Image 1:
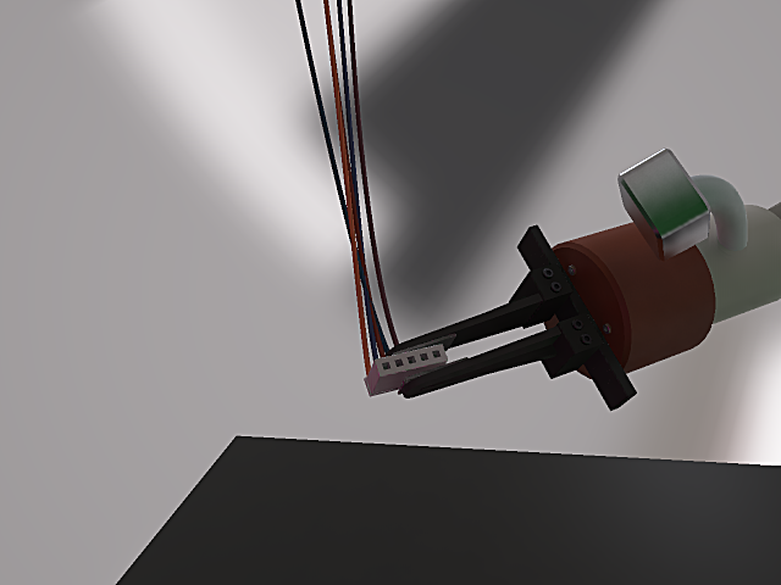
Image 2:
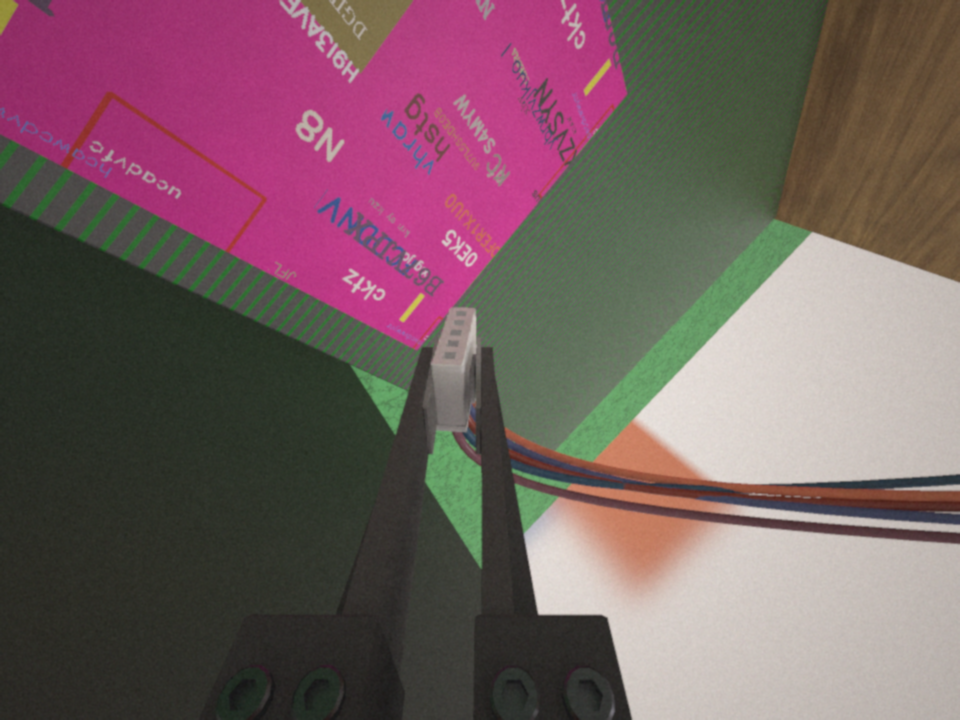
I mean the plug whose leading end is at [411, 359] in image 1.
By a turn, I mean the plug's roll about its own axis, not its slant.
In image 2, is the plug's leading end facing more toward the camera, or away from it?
Toward

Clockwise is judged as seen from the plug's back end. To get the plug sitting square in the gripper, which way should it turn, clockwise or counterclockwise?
Clockwise

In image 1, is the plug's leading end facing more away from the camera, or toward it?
Toward
